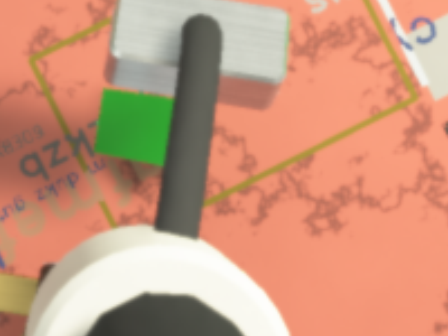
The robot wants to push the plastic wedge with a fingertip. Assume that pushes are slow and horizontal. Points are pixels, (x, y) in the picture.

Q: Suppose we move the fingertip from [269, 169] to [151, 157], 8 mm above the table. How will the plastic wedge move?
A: It slides, and turns clockwise by about 55° (seen from above).
